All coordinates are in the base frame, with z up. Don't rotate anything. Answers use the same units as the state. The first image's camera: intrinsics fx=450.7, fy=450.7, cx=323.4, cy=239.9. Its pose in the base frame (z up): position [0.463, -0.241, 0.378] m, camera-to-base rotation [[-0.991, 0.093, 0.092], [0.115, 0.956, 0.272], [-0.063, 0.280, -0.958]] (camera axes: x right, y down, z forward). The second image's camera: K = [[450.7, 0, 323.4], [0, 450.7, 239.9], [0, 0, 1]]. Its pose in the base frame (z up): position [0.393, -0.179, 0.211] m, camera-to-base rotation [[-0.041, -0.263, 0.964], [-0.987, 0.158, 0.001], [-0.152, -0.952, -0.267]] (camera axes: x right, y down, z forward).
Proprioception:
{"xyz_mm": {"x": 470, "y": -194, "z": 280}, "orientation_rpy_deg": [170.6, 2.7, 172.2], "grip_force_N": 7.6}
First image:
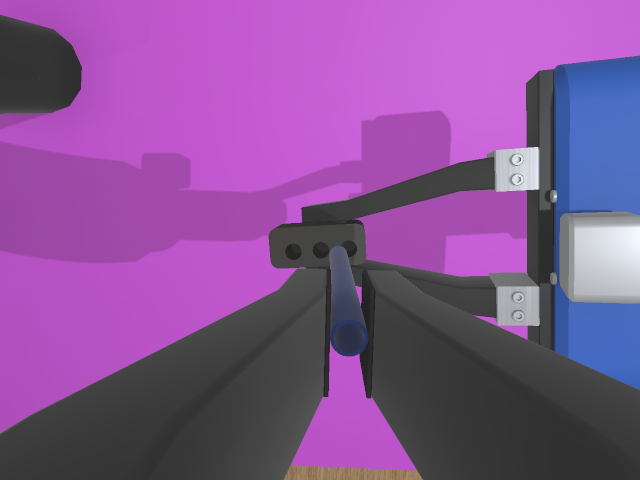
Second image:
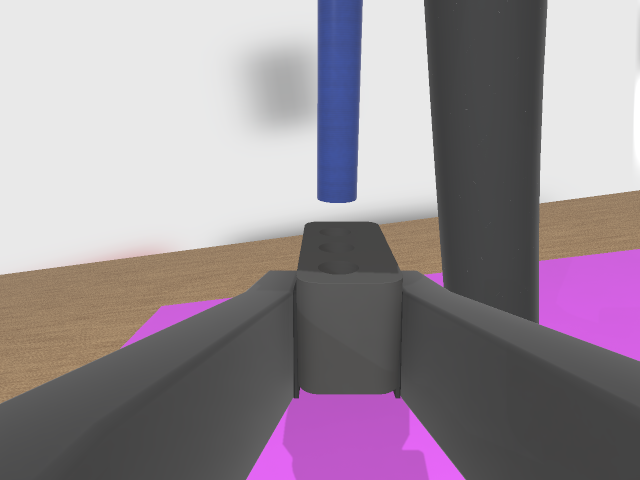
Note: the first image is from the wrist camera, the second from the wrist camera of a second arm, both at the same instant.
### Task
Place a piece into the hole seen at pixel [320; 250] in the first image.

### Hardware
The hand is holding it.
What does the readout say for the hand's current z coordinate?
280
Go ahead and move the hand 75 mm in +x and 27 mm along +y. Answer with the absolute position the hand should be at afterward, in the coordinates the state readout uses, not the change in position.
{"x": 545, "y": -167, "z": 280}
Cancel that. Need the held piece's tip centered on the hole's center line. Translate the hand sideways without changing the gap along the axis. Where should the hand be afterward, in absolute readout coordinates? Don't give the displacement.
{"x": 478, "y": -195, "z": 280}
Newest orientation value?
[170.6, 2.7, 172.2]
